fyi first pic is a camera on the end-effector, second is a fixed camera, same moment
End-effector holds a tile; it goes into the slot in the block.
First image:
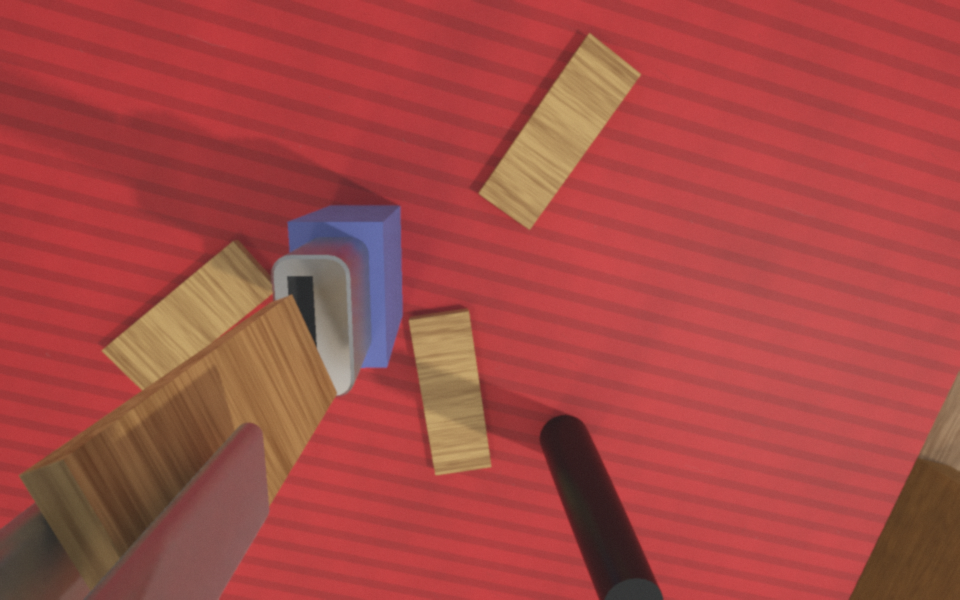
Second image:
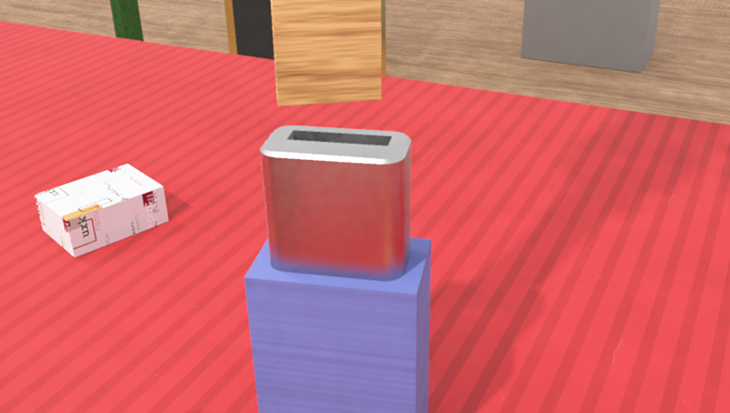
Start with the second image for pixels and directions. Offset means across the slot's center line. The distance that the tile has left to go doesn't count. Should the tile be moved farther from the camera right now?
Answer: Yes
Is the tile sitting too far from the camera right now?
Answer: No
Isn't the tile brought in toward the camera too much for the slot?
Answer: Yes
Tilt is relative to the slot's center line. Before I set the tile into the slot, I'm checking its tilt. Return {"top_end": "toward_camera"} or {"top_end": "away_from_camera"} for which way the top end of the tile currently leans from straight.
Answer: {"top_end": "away_from_camera"}
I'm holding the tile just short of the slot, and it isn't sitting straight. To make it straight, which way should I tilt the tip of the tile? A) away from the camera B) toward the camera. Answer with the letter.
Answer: A
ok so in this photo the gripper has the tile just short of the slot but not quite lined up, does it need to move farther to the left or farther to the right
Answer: farther to the right
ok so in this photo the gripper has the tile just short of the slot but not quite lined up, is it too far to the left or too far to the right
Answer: too far to the left
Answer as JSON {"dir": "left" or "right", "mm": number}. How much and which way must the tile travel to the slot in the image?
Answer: {"dir": "right", "mm": 3}
